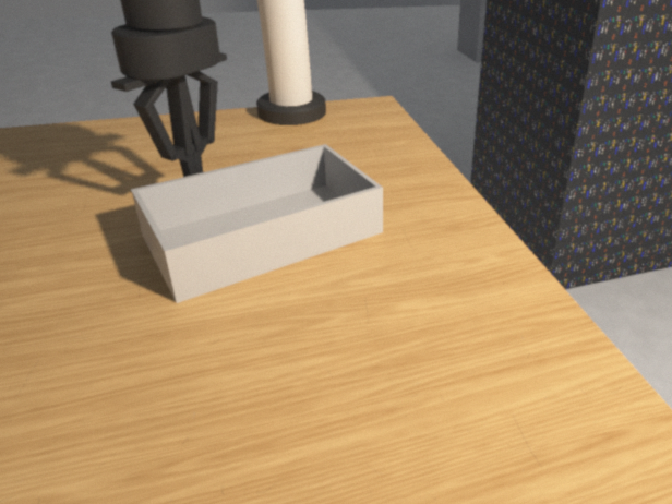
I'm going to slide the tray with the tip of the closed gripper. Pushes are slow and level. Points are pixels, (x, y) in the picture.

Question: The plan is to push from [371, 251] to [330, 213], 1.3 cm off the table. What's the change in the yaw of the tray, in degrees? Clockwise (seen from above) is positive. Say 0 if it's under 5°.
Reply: -19
